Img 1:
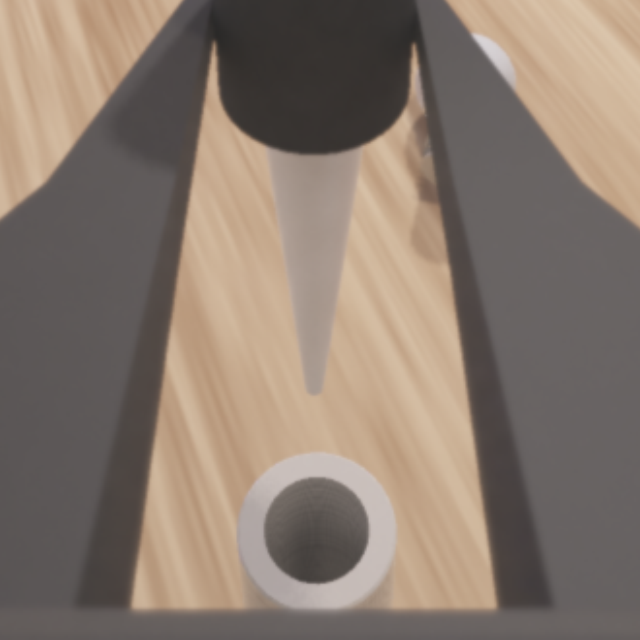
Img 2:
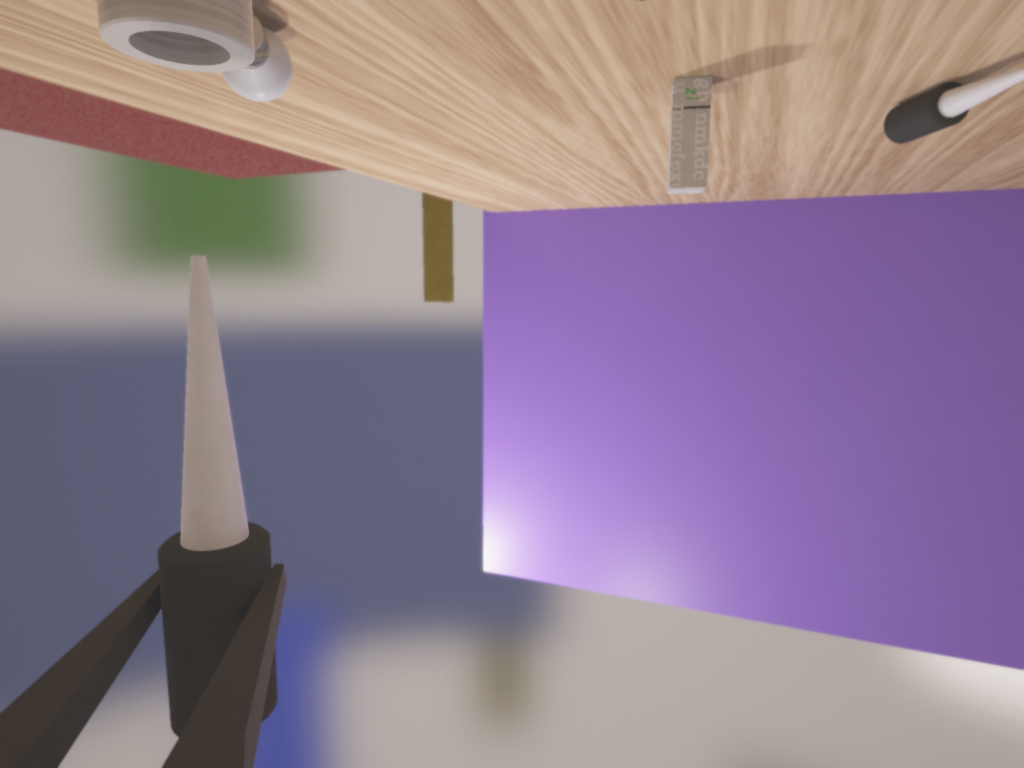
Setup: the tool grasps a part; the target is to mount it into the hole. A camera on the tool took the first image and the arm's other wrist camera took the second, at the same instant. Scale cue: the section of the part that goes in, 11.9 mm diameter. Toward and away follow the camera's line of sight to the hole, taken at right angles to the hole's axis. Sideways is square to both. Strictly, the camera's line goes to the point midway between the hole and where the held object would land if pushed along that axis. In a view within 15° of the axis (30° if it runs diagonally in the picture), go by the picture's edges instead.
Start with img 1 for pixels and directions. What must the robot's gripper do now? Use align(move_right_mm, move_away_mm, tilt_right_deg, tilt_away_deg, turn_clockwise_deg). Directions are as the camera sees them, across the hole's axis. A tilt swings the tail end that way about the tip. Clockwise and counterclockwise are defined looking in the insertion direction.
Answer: align(0.0, -0.8, -1, 0, 0)
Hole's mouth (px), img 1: x=316, y=528
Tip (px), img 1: x=314, y=387
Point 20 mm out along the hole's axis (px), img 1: x=315, y=453
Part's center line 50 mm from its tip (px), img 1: x=314, y=112
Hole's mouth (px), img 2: x=181, y=49
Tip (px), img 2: x=198, y=256
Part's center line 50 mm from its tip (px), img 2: x=214, y=521
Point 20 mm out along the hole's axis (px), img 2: x=189, y=171
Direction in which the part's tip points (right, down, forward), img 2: [0.01, -0.99, -0.15]
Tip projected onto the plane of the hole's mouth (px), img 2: x=183, y=51
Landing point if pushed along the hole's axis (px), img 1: x=316, y=522
